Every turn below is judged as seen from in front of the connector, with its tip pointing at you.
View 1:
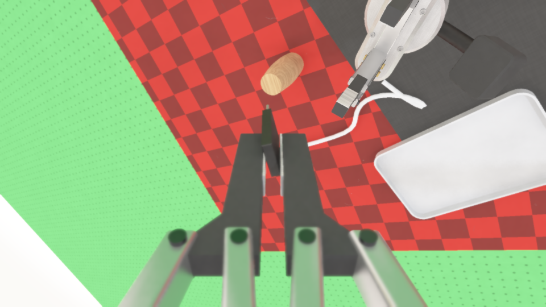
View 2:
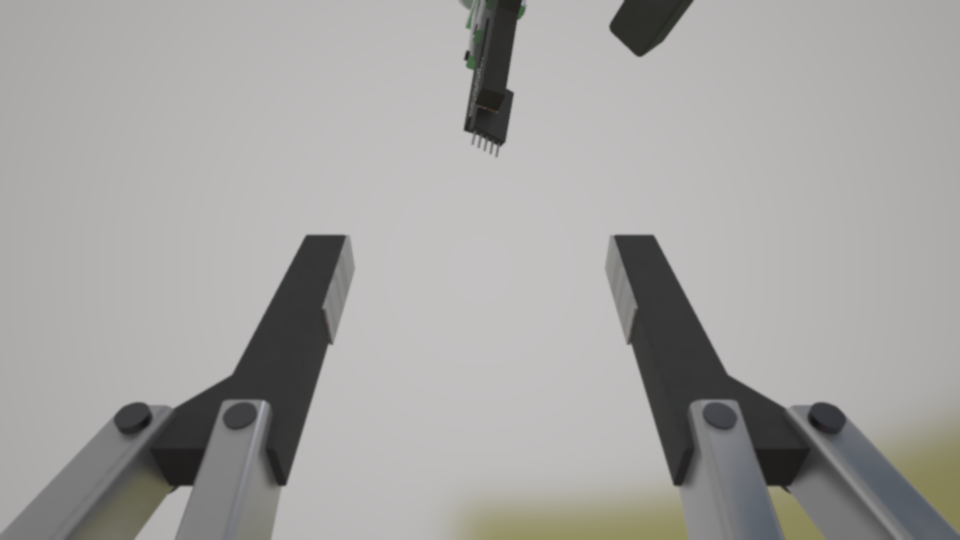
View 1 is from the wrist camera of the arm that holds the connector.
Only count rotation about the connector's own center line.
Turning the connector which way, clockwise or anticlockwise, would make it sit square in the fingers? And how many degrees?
Anticlockwise, 14 degrees
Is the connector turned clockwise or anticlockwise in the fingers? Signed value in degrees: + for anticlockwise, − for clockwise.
-14
